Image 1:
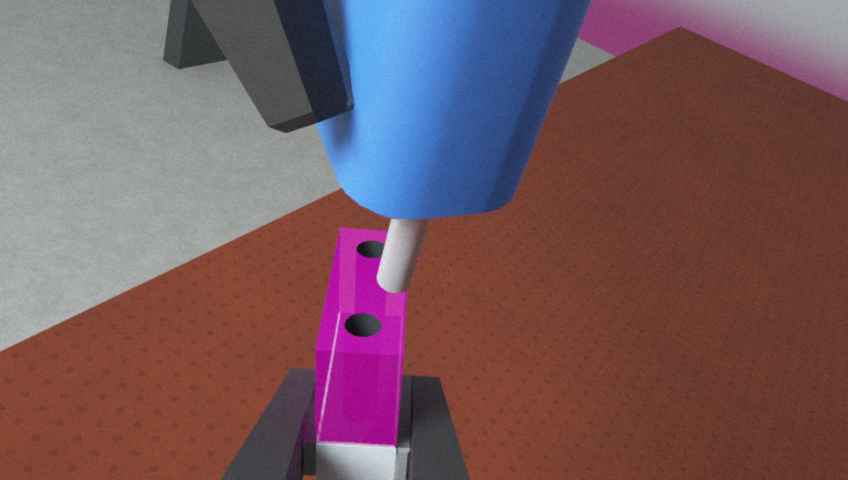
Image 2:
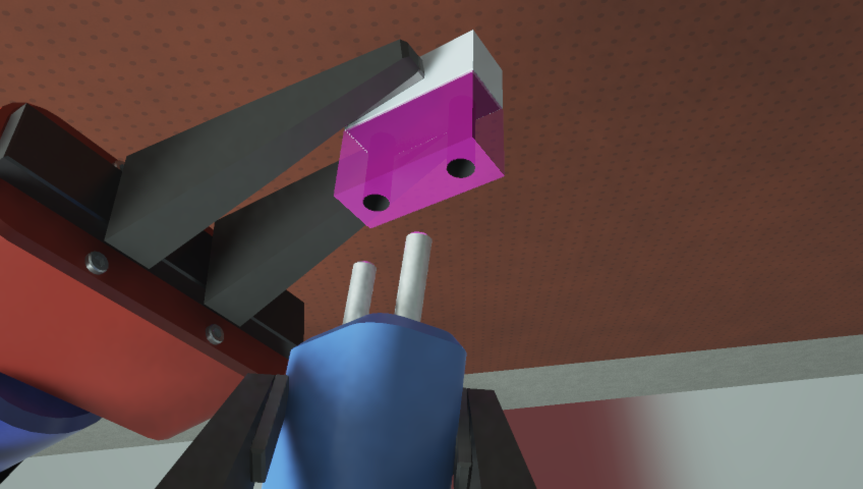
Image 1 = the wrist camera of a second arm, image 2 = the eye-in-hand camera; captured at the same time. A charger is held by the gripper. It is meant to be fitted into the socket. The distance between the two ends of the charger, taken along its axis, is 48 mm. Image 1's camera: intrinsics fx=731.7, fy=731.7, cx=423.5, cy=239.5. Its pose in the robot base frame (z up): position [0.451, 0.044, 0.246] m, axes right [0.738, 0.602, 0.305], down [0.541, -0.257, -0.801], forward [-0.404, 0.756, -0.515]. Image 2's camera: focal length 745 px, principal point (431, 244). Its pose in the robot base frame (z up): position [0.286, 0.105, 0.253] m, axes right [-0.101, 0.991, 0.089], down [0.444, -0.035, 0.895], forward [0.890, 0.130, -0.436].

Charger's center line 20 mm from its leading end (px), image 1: (399, 106)

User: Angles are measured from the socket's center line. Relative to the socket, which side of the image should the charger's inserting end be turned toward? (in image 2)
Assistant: Left

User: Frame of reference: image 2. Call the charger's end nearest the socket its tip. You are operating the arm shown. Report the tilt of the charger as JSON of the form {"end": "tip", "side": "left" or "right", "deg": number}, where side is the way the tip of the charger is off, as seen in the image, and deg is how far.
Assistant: {"end": "tip", "side": "right", "deg": 4}
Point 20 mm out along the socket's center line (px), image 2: (411, 274)
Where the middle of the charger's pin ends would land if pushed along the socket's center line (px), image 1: (368, 305)

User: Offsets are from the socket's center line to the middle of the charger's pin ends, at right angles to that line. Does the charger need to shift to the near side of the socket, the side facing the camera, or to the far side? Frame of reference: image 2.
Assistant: near

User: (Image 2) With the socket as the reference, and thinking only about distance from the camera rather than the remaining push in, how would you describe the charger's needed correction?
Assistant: Closer to the camera
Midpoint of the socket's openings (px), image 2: (417, 186)
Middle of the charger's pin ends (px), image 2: (391, 251)
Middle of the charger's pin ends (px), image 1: (371, 229)
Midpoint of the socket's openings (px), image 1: (368, 284)
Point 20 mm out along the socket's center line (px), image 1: (373, 164)
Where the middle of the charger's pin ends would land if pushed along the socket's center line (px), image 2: (396, 196)

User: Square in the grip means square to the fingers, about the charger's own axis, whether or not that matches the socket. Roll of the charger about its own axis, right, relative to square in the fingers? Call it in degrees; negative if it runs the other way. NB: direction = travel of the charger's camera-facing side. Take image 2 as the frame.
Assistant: 30

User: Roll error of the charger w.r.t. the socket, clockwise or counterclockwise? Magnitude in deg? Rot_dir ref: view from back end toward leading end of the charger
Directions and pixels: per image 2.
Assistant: 22° counterclockwise

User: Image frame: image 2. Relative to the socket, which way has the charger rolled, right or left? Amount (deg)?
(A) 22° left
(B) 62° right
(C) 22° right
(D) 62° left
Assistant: A

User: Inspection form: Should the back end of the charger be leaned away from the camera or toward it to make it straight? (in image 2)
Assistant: The back end should be leaned 13° toward the camera.

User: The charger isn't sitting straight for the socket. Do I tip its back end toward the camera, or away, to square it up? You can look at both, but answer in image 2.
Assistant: Toward
